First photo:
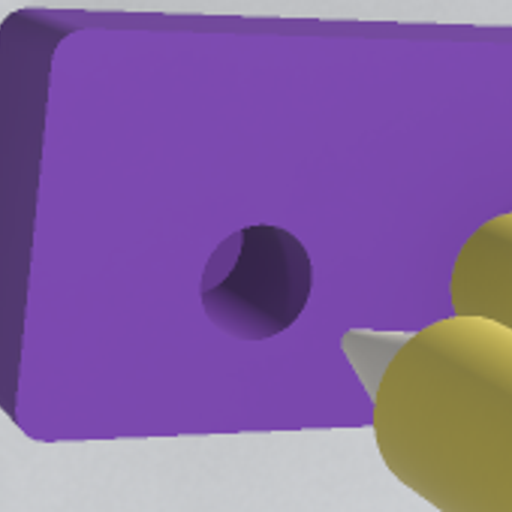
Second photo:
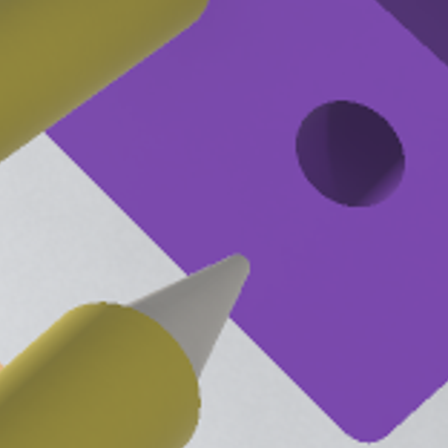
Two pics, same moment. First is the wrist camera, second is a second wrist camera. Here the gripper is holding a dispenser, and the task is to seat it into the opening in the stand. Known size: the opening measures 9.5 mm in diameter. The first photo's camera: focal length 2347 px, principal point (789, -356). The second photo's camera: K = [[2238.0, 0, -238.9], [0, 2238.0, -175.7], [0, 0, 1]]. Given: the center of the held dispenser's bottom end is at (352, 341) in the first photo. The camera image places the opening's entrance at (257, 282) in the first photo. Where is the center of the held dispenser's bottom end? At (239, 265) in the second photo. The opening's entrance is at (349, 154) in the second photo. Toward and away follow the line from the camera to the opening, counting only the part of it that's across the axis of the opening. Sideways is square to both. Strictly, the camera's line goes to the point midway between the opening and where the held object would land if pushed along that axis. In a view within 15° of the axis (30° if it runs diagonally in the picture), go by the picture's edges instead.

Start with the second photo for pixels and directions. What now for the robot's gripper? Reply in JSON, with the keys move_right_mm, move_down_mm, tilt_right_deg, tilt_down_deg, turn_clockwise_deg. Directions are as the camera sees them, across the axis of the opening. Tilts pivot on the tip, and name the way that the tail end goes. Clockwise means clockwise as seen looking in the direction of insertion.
{"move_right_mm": -0.2, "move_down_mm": -0.1, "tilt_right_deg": 0, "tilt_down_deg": 0, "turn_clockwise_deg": 0}
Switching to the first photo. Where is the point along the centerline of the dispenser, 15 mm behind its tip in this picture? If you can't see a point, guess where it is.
(424, 385)
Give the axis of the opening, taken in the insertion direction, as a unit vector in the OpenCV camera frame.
[-0.49, 0.06, 0.87]
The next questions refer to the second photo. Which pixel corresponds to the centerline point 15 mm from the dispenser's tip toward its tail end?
(158, 345)
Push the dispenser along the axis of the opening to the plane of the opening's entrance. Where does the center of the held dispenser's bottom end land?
(351, 155)
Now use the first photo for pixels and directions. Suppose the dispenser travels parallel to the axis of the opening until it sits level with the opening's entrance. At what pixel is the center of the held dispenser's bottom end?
(254, 282)
